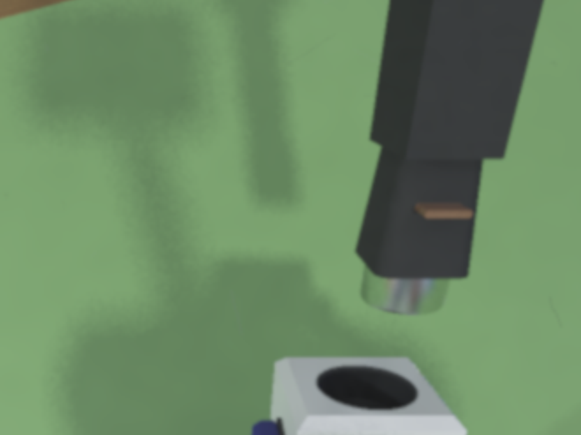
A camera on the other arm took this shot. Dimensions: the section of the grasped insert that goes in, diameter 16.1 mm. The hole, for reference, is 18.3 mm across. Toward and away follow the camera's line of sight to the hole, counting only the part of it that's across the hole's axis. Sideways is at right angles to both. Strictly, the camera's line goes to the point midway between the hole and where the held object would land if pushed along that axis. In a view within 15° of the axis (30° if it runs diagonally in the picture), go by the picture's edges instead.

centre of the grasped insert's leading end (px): (401, 299)
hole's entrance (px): (366, 386)
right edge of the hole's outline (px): (414, 393)
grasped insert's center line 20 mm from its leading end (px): (421, 195)
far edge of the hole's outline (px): (369, 367)
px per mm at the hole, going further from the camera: 2.2
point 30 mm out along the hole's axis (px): (391, 234)
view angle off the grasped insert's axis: 69.8°
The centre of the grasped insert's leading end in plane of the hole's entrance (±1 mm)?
no
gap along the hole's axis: 15.5 mm
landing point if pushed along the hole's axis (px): (388, 370)
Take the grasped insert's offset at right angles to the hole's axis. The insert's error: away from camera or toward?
Away from the camera.
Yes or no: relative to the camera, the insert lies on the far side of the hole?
Yes
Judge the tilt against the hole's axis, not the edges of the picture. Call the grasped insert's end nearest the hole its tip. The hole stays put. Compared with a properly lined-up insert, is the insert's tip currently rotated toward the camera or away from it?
The tip is rotated 2.1° away from the camera.
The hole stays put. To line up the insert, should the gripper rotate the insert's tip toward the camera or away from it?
Rotate the tip 2.1° toward the camera.
